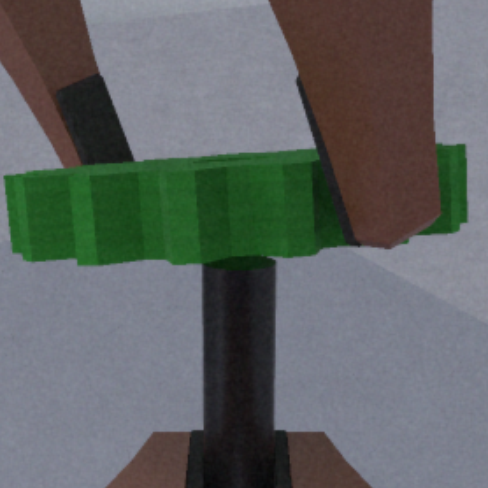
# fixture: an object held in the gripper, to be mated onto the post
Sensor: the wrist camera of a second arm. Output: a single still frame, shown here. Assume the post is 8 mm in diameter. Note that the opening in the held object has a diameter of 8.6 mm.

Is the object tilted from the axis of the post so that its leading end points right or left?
Right
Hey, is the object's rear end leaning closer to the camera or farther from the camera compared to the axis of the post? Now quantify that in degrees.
6 deg farther
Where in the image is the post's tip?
(239, 262)
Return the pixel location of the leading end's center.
(239, 234)
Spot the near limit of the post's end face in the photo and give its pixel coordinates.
(239, 270)
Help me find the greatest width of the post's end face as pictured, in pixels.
74
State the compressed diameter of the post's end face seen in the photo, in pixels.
16
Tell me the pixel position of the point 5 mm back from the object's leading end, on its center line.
(236, 186)
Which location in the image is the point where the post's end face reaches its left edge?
(201, 261)
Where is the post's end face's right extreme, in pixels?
(276, 262)
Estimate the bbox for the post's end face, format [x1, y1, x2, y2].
[201, 254, 276, 270]
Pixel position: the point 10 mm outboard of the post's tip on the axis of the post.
(239, 167)
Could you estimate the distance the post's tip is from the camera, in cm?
12.0 cm
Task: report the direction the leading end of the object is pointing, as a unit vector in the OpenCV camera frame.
[0.07, 0.97, 0.22]
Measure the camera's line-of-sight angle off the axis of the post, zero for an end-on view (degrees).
77
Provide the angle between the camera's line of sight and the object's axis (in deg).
85
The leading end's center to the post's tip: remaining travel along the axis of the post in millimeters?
3.2 mm
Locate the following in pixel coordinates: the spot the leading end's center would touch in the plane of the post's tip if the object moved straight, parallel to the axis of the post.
(239, 265)
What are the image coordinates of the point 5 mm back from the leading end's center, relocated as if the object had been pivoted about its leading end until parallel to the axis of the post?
(239, 186)
